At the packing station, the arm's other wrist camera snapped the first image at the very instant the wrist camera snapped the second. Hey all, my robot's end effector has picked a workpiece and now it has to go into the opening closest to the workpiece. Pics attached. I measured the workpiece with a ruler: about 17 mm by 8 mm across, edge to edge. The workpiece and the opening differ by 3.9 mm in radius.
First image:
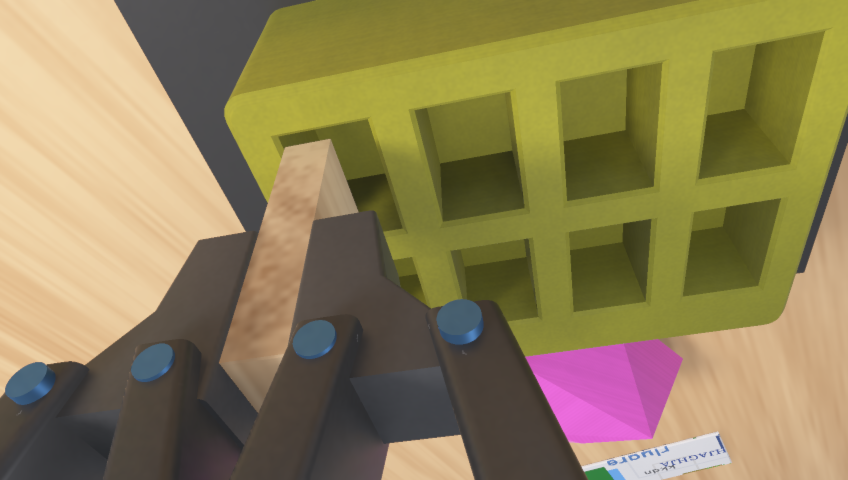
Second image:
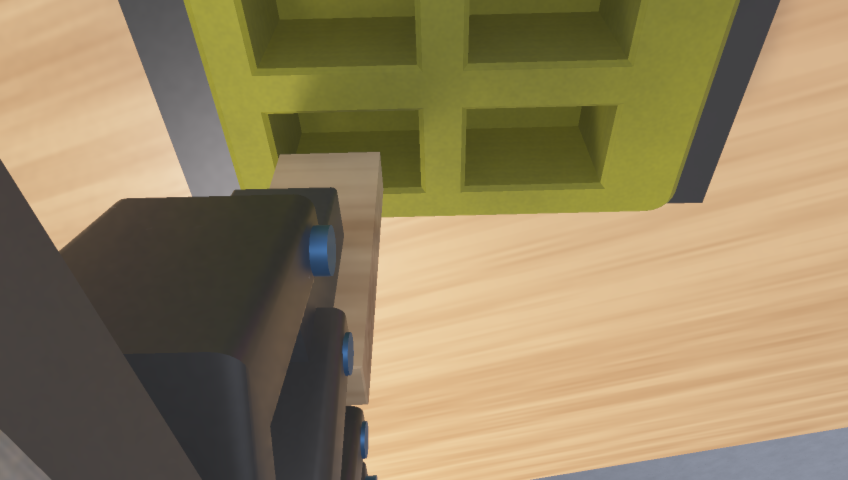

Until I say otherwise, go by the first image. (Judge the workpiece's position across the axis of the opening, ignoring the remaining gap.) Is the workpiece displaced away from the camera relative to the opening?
No
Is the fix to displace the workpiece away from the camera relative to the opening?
Yes
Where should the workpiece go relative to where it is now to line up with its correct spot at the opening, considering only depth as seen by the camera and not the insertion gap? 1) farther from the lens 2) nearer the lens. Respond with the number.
1
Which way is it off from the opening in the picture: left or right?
Left
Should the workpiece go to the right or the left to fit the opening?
It should go to the right.
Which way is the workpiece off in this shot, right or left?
It's off to the left.
